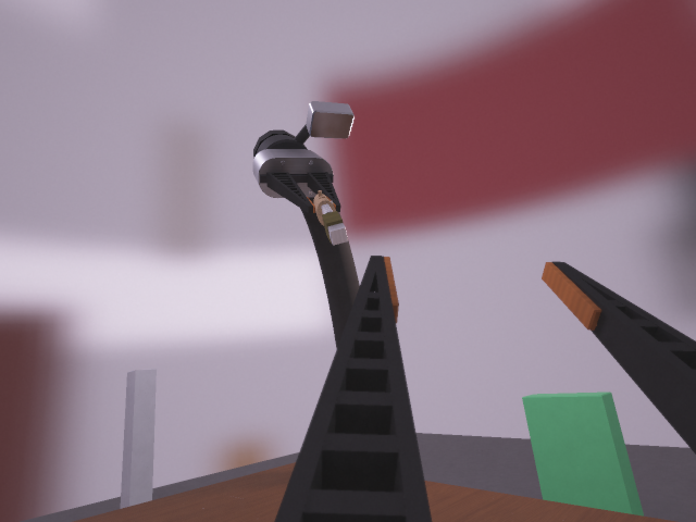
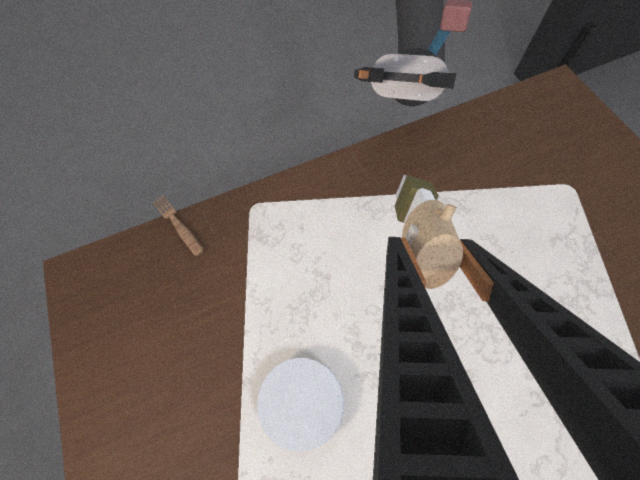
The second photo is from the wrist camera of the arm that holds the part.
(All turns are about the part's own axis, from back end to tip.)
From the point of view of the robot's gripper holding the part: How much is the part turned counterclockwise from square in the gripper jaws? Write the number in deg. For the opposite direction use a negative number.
-15

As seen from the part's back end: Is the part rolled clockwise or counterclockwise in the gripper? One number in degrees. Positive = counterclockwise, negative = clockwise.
-15

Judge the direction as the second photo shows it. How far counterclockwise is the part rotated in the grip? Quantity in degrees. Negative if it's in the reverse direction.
-15

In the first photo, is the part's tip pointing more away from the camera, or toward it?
Toward
